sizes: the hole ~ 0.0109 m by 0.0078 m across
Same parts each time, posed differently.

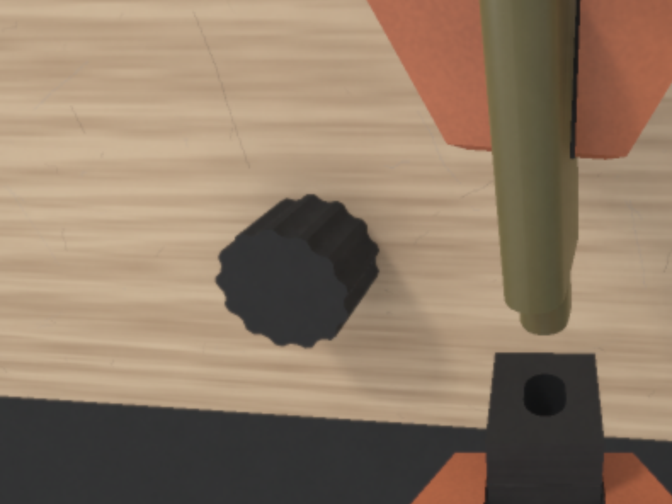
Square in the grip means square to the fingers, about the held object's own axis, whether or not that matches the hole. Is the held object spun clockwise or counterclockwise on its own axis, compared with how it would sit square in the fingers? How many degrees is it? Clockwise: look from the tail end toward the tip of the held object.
0°

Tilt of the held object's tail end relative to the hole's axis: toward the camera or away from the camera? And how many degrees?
0°

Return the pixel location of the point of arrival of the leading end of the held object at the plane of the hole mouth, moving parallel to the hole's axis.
(545, 420)

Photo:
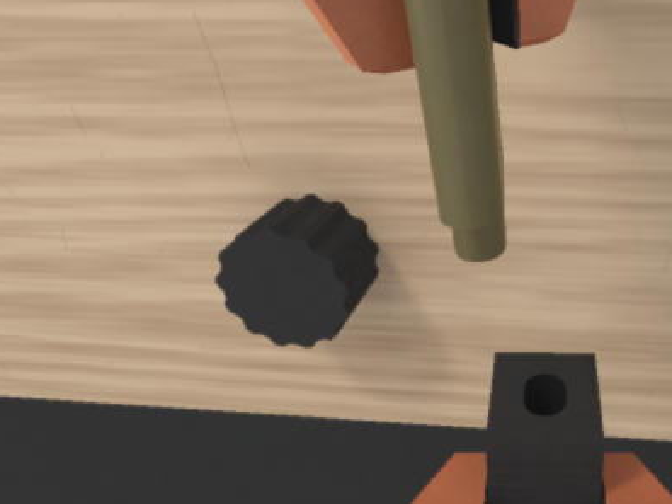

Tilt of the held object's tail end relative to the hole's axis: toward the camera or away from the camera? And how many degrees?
0°

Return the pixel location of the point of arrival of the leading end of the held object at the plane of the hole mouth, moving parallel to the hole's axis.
(490, 417)

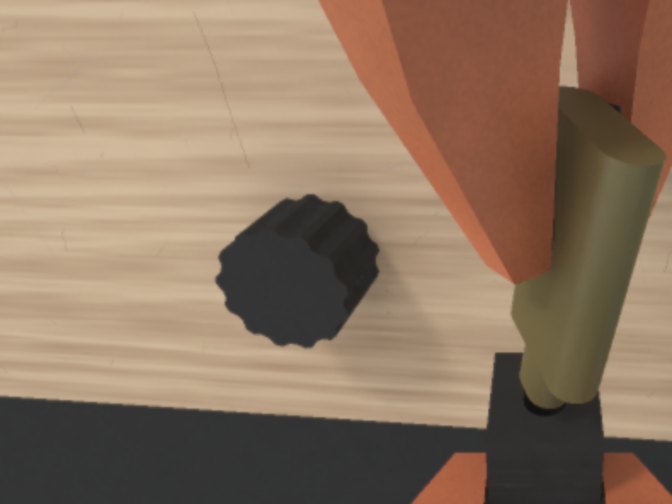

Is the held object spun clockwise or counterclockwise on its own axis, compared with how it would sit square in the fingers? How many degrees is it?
17° clockwise

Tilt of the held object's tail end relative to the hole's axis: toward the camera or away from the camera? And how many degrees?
3° toward

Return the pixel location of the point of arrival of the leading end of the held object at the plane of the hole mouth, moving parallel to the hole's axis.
(543, 409)

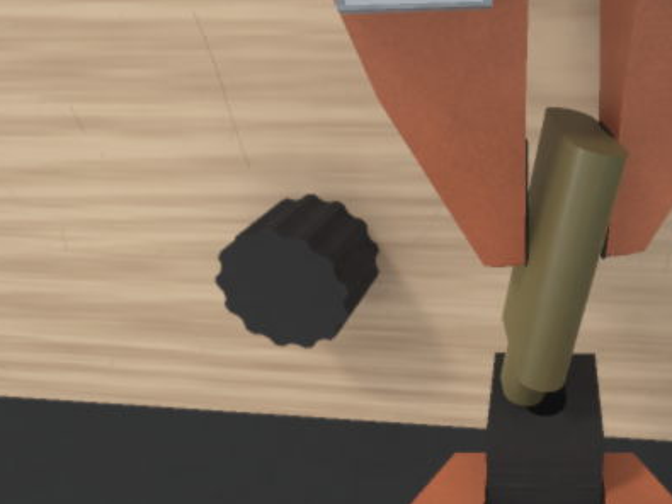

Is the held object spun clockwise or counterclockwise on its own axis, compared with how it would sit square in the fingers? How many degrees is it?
0°

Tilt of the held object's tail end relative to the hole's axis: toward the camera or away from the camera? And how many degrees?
5° away

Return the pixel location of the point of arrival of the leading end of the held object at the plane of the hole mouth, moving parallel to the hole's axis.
(521, 391)

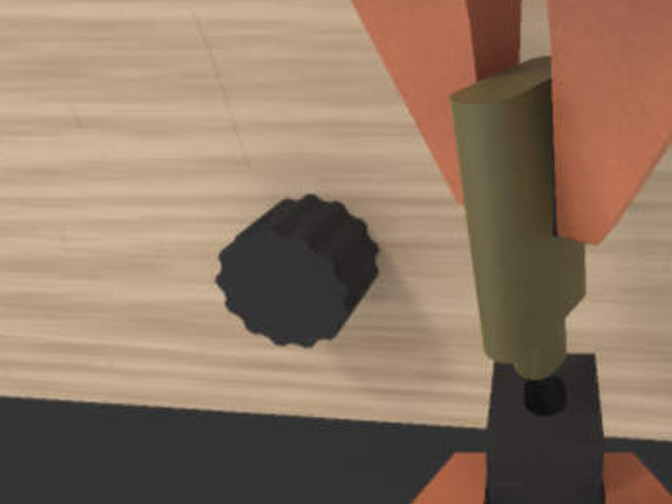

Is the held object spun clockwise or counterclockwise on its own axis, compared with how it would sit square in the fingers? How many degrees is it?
2° clockwise

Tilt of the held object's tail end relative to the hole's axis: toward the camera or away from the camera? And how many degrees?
0°

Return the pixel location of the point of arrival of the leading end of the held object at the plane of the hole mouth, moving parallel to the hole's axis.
(540, 399)

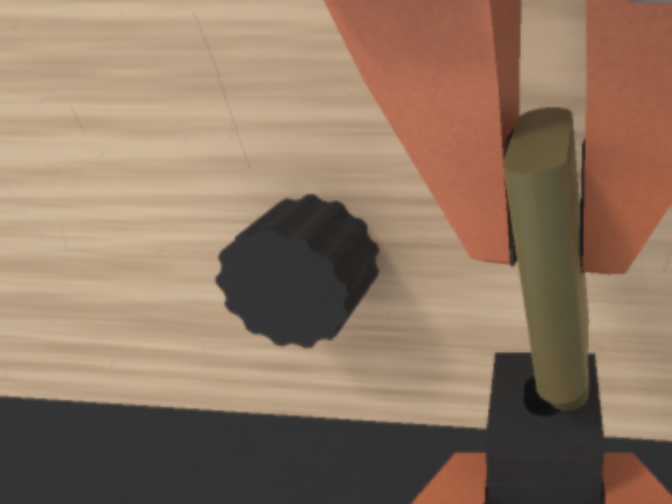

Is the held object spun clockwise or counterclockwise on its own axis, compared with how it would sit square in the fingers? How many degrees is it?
7° counterclockwise

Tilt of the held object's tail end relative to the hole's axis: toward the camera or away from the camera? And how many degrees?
1° toward

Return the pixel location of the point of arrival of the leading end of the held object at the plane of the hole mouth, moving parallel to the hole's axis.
(568, 393)
